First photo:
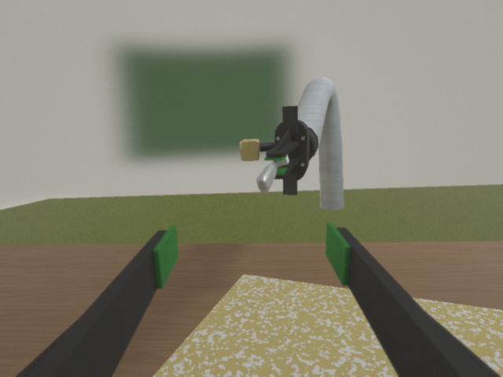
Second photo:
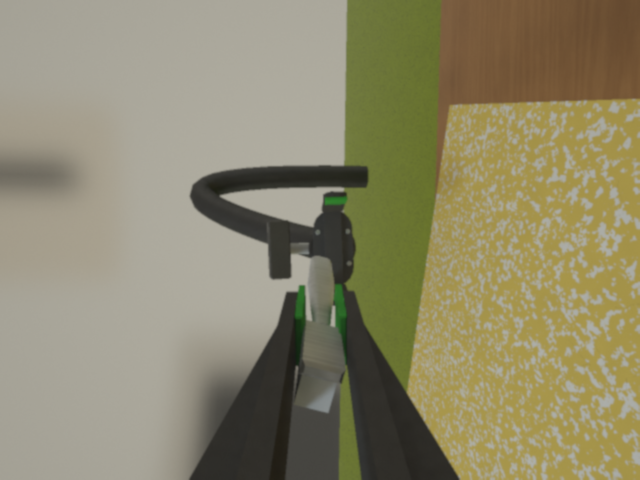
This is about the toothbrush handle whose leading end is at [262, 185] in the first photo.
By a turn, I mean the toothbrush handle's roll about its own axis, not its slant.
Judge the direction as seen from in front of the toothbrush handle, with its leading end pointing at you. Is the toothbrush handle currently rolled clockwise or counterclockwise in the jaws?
counterclockwise
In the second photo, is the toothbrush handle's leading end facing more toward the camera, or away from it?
away
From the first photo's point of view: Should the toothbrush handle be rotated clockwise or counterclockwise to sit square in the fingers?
clockwise
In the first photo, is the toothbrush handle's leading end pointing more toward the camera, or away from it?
toward
